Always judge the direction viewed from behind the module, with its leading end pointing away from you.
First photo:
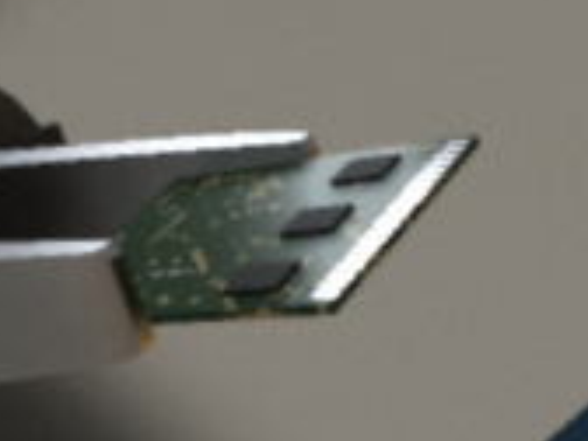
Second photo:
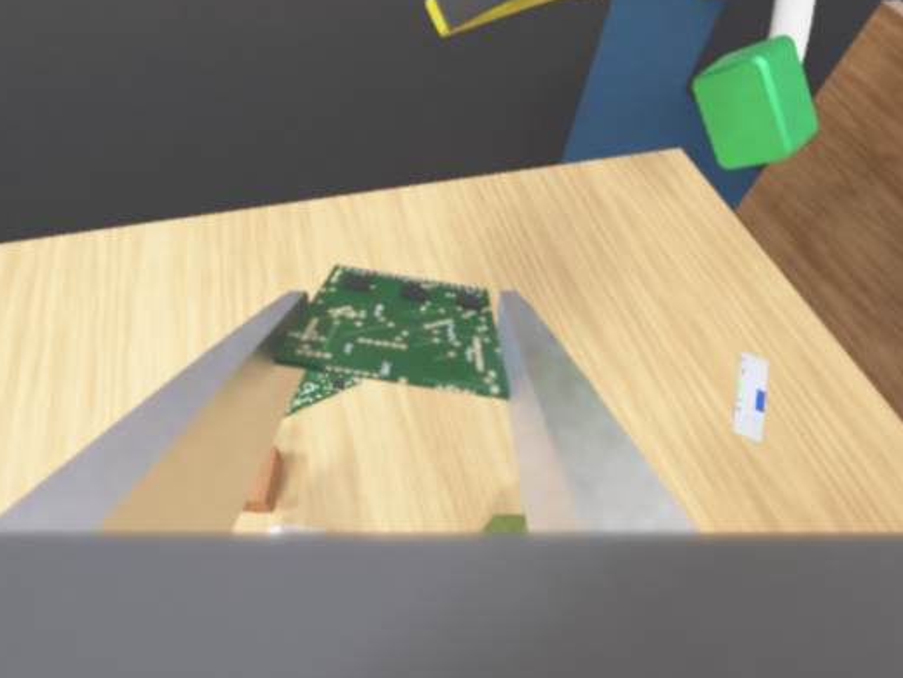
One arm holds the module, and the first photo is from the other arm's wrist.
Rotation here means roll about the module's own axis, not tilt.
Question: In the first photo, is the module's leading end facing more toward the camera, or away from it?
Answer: toward
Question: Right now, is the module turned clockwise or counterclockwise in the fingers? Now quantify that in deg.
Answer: clockwise, 10°
